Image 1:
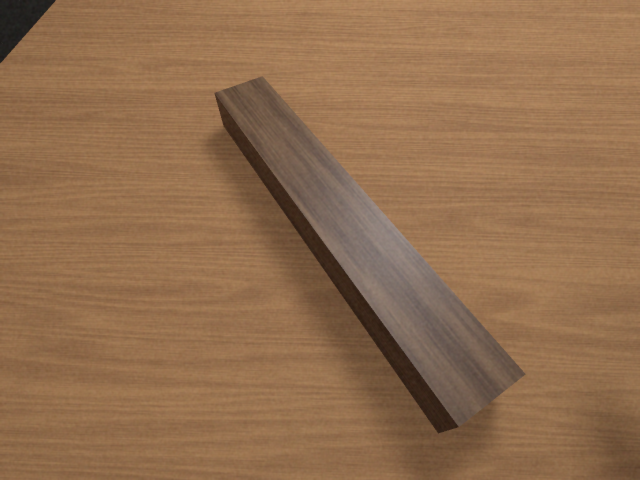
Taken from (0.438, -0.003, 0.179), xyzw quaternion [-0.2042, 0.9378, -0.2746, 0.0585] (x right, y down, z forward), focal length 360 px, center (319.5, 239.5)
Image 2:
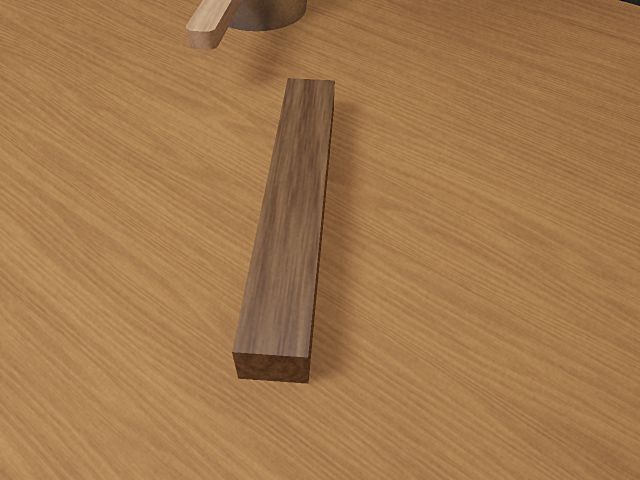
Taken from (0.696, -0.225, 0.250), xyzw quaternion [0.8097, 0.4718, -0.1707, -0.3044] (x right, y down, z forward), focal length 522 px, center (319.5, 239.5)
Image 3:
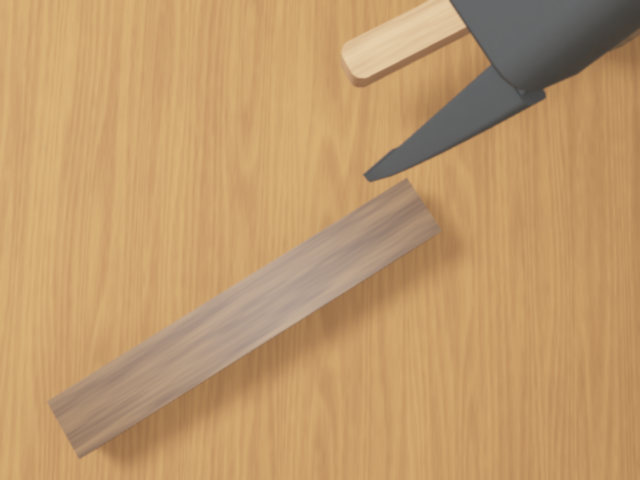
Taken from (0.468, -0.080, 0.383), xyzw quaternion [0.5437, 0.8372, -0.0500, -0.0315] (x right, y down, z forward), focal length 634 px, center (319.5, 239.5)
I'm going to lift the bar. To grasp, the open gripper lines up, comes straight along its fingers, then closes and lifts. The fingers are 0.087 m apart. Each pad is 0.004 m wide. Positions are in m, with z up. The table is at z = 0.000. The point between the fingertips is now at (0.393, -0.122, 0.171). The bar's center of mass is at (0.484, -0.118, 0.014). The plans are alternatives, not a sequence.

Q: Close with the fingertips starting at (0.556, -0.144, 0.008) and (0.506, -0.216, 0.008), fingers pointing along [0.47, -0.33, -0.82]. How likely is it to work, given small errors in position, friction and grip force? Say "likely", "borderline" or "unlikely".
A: borderline

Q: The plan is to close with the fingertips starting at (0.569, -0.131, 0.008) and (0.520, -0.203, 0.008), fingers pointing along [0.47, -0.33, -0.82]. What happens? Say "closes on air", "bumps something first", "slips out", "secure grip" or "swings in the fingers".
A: secure grip

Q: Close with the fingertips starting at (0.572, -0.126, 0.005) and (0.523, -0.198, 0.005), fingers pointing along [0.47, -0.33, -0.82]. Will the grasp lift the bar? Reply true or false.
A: true

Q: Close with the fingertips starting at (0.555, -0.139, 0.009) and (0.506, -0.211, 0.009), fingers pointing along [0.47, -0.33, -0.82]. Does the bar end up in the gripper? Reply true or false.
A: true

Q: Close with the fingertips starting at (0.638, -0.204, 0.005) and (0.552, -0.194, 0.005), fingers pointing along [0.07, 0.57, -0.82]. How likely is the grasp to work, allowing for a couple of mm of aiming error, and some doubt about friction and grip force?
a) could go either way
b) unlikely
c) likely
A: b

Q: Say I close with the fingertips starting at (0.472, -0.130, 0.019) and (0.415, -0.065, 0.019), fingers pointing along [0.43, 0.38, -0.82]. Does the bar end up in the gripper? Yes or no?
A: No

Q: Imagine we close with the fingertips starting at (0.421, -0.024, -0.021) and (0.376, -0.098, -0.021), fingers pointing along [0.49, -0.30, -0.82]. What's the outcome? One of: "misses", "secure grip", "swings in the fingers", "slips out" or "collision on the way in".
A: collision on the way in

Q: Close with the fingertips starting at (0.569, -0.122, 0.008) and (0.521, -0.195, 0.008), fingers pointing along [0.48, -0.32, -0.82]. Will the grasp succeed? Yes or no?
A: Yes
